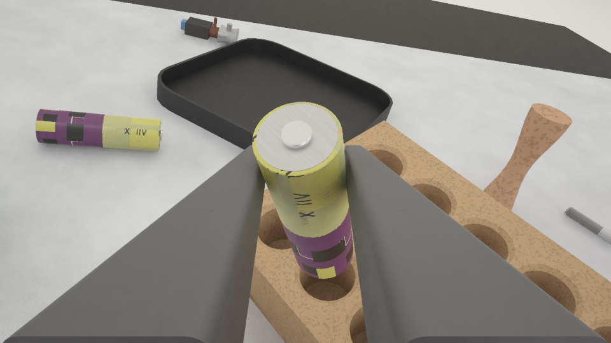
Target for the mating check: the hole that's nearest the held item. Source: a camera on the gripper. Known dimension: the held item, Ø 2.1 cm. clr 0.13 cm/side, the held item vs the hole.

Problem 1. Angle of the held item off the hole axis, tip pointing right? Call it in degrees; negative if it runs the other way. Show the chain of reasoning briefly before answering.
Tip at x=324, y=250
50 mm back along its center line: x=307, y=180
If it were straight, that would be at x=329, y=152
The difference has a component of 19.8 px left
At about 3.67 px/mm, that's 19.8 / 3.67 = 5.4 mm
Its tail end leans asin(5.4 / 50) = 6° that way, so its tip points right
Answer: 6

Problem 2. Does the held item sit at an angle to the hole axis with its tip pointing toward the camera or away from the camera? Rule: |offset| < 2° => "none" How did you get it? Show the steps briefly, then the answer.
Tip at x=324, y=250
50 mm back along its center line: x=307, y=180
If it were straight, that would be at x=329, y=152
The difference has a component of 26.0 px toward the camera
At about 2.67 px/mm, that's 26.0 / 2.67 = 9.7 mm
Its tail end leans asin(9.7 / 50) = 11° that way, so its tip points away from the camera
Answer: Away

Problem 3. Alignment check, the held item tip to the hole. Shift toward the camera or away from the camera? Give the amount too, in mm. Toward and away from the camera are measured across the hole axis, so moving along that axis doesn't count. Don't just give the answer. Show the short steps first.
Tip at x=324, y=250, hole at x=327, y=272
Gap along the axis ≈ 28.7 mm
Pushed straight in, it lands at x=321, y=289
Its miss has a component of 17.0 px toward the camera
Scale that way ≈ 2.18 px/mm
Offset = 17.0 / 2.18 = 7.8 mm
Answer: Away, 7.8 mm

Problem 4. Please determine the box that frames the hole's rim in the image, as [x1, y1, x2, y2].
[299, 248, 355, 298]

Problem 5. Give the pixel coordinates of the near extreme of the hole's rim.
x=325, y=298

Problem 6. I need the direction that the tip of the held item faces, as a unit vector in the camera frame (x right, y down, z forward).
[0.12, 0.52, 0.84]

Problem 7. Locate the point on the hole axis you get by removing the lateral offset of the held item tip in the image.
x=330, y=233

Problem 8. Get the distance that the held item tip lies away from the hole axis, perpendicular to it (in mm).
8.0 mm
